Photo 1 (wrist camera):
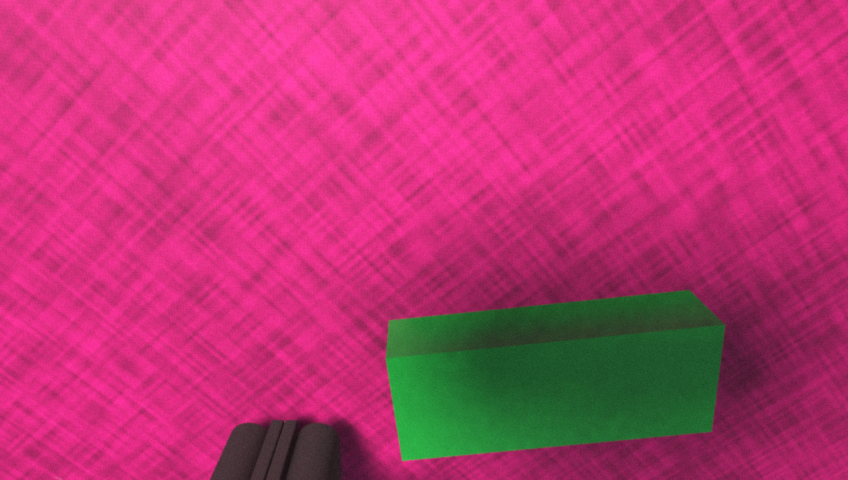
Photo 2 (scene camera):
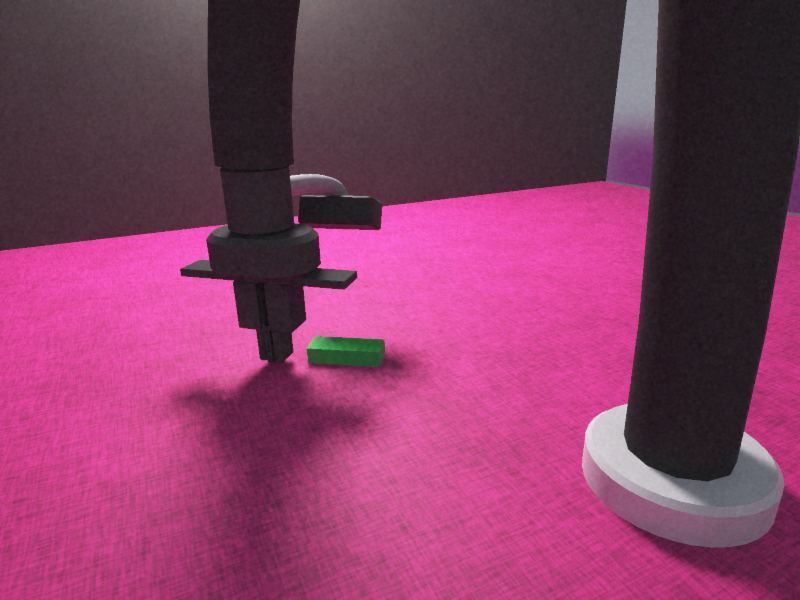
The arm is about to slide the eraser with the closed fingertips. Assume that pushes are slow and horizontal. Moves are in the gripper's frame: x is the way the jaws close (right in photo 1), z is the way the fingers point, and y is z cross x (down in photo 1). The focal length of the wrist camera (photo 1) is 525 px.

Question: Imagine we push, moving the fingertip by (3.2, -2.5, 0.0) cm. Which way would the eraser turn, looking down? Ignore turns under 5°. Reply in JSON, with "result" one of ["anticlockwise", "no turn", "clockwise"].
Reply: {"result": "clockwise"}

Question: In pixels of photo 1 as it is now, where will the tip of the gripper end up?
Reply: (459, 353)

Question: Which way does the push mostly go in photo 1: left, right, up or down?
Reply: right

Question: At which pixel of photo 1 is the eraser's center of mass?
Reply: (546, 374)
